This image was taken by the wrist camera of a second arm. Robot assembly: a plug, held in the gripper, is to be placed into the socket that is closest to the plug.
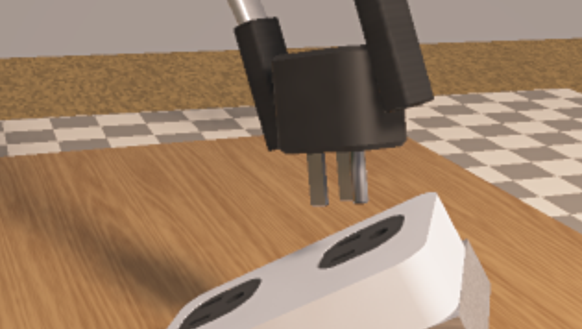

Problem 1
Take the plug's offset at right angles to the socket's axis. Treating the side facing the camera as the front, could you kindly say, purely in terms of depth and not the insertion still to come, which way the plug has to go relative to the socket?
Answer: Toward the front

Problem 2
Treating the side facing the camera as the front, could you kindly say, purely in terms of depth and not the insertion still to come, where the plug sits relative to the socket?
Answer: Behind it

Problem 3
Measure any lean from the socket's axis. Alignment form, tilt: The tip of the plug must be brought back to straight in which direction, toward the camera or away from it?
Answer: The tip must be brought back 6.6° away from the camera.

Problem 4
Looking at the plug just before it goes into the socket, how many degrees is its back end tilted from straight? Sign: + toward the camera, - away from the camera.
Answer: -6.6°

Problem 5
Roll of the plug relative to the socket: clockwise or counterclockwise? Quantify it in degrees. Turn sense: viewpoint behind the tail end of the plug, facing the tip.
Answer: Clockwise, 30.9°

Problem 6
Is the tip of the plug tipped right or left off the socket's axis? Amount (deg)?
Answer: Left, 24.1°

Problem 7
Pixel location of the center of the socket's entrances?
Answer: (360, 241)

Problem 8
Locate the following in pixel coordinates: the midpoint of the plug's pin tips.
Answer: (346, 203)

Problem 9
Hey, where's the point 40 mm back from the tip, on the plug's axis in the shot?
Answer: (336, 70)

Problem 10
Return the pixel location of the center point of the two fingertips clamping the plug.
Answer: (346, 127)

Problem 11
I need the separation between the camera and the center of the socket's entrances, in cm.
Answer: 29.0 cm

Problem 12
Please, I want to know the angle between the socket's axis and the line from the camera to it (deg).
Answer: 75.1°

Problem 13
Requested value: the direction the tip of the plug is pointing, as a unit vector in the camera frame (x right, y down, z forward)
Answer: [0.07, 0.99, 0.10]

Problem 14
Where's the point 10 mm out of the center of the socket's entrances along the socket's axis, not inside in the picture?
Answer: (345, 212)

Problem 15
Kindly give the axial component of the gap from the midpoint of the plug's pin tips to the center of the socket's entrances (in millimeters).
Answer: 11 mm

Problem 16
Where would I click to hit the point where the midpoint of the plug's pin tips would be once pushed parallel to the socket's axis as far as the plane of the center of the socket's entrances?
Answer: (363, 234)
